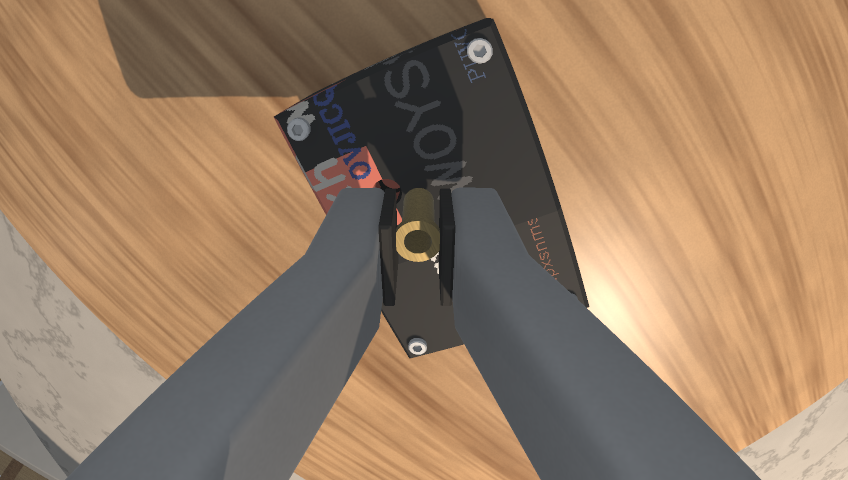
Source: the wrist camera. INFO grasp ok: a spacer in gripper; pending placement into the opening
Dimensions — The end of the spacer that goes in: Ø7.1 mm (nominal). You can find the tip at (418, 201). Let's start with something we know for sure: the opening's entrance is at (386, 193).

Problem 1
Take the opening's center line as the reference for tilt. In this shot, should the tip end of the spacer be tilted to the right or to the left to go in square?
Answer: It should be tilted to the right.
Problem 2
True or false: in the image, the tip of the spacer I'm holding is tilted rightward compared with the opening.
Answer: False
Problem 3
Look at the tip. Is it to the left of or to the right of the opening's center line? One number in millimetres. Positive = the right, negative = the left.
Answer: 7.9
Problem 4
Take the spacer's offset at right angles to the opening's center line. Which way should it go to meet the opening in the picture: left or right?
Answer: Left
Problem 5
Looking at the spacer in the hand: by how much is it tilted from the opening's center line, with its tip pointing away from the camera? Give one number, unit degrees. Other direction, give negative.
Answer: -1.1
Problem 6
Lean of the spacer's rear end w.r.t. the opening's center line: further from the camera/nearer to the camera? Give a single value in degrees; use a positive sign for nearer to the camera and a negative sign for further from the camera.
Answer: -1.1
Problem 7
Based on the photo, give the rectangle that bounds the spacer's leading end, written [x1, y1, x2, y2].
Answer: [403, 187, 433, 214]
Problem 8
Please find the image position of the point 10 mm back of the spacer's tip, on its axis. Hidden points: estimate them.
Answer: (418, 222)
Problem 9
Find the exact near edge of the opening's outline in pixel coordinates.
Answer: (391, 179)
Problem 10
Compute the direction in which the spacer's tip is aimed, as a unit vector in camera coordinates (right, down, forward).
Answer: [0.00, -0.52, 0.85]
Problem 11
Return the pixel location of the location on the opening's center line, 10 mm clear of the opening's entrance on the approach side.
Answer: (379, 210)
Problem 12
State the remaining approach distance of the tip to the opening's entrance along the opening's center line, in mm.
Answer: 3.7 mm
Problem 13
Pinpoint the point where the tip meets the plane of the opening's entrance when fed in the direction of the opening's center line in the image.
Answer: (420, 195)
